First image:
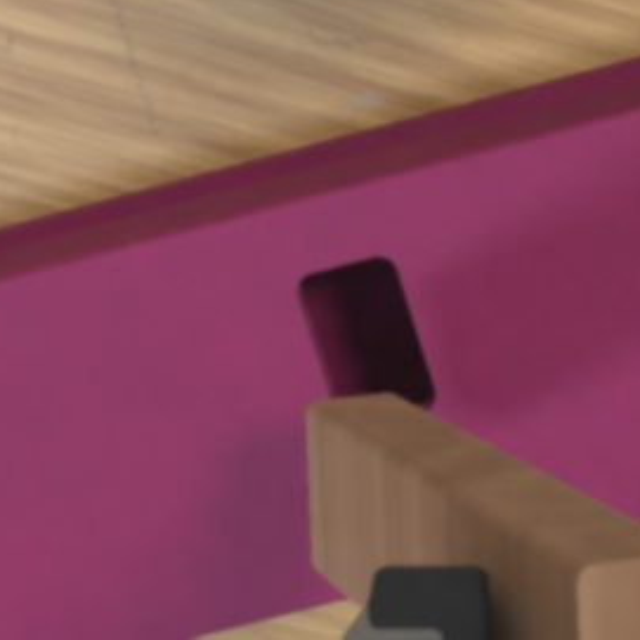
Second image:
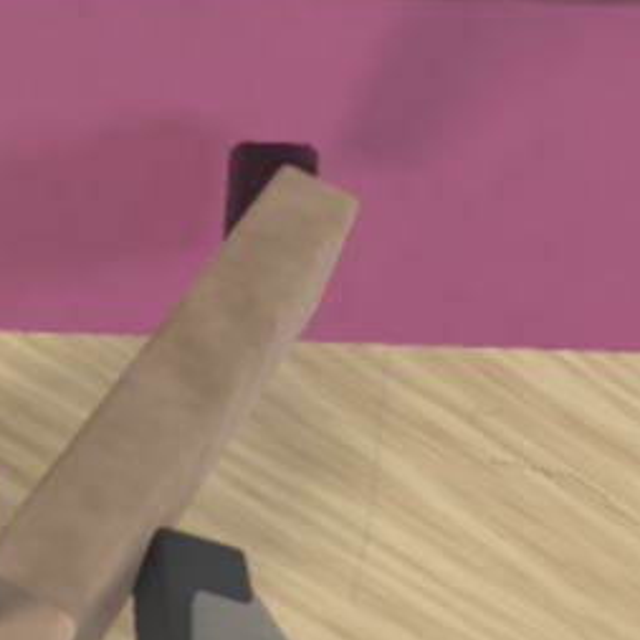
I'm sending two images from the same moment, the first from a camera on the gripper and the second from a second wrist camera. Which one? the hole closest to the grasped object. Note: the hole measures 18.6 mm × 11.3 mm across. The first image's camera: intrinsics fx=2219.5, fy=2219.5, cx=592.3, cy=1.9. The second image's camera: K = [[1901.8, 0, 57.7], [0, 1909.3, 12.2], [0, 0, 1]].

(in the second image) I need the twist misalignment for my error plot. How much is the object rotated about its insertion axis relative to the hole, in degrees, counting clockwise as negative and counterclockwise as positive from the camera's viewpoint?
-16°

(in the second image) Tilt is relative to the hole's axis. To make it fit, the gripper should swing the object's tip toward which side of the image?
Left

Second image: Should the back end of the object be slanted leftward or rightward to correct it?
It should be slanted rightward.

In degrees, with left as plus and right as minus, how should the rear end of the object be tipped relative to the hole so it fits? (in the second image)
-26°

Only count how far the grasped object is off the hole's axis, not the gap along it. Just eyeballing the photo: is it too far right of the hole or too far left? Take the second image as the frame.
It's too far right.

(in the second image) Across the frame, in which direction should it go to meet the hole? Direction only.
left

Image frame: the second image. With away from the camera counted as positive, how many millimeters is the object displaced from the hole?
-5.4 mm

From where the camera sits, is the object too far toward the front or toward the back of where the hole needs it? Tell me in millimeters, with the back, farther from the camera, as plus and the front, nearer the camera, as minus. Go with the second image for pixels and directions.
-5.4 mm
